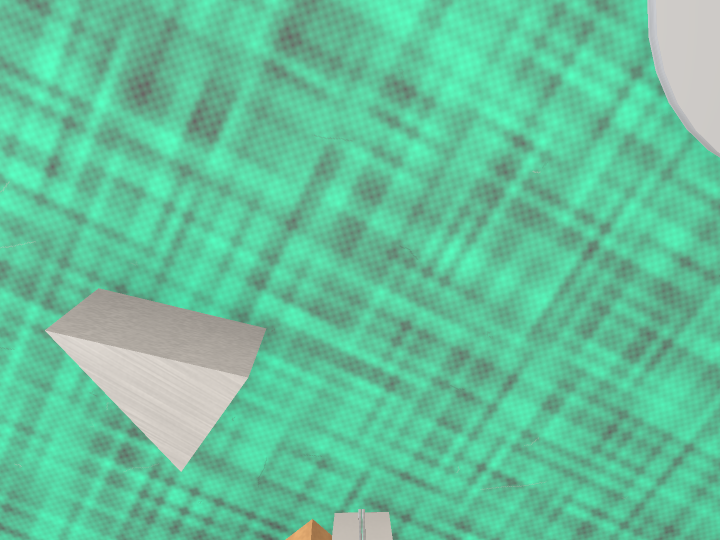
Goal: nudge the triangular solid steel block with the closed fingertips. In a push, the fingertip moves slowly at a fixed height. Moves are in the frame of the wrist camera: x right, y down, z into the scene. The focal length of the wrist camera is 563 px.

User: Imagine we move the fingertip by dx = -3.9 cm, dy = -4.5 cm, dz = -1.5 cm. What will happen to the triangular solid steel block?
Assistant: It slides, and turns counterclockwise by about 35° (seen from above).
